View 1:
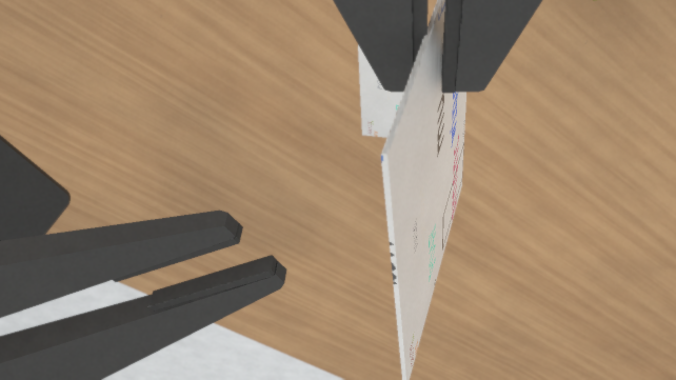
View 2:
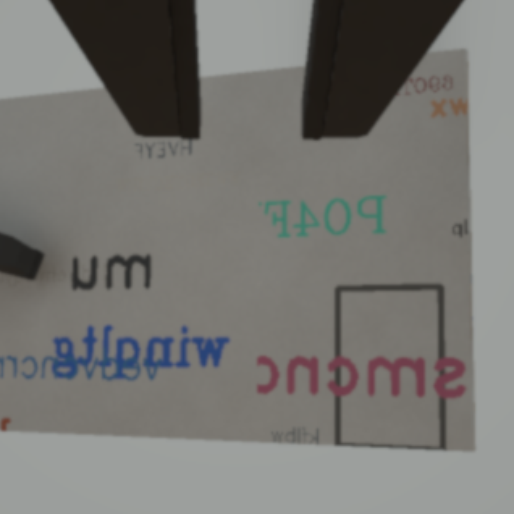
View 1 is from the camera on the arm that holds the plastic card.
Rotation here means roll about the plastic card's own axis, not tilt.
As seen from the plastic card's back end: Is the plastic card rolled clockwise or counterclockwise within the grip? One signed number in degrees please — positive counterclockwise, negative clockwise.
-14
